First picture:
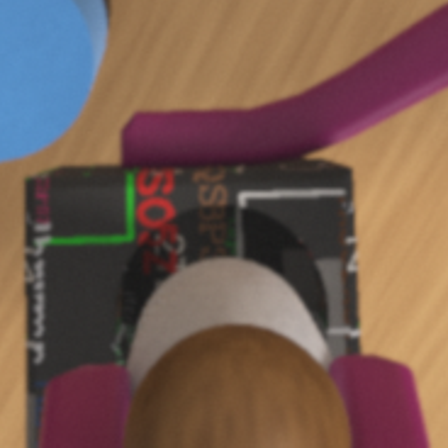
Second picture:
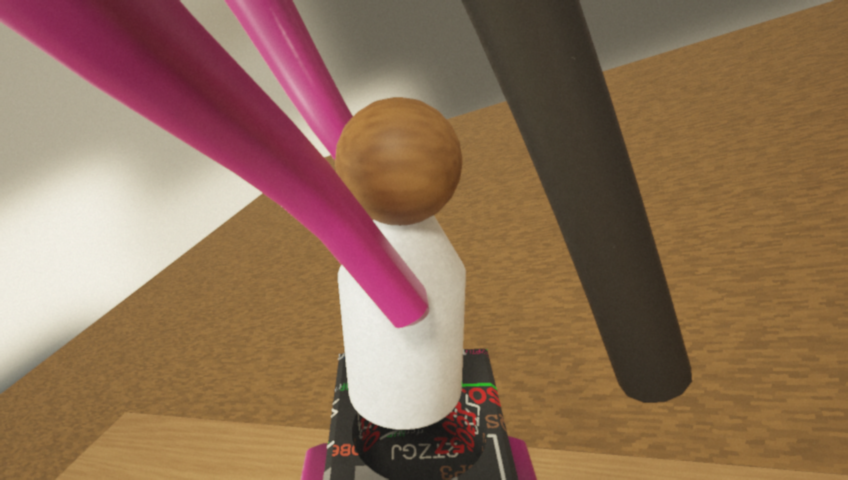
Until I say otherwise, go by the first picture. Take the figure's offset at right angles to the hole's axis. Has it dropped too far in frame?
Yes

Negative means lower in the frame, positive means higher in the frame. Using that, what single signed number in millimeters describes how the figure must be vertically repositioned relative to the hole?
+2.5 mm

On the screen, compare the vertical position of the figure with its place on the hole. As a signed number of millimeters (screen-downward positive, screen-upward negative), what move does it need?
-2.5 mm
